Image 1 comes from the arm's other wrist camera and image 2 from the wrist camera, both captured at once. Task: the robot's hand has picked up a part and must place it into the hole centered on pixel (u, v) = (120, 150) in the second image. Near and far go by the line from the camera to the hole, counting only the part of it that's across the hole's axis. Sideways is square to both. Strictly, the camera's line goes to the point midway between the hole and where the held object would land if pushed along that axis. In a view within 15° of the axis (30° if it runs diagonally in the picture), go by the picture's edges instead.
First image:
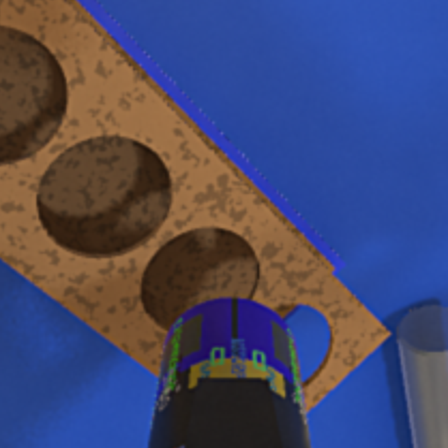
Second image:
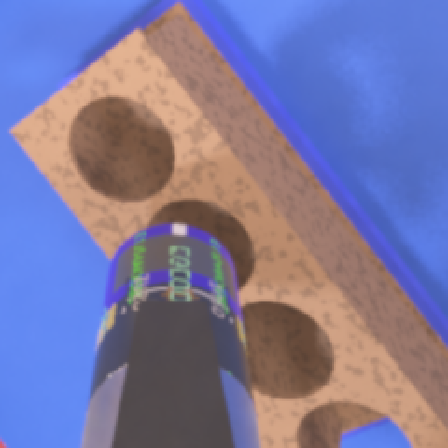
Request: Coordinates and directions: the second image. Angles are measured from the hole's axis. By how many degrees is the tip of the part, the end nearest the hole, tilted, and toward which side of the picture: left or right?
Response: 16° to the left
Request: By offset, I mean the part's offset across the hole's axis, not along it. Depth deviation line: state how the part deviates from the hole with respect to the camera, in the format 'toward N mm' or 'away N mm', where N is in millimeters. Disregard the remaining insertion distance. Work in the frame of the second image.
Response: away 7.7 mm
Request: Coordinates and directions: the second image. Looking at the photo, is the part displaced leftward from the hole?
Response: No
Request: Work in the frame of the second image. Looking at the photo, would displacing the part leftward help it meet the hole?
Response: Yes
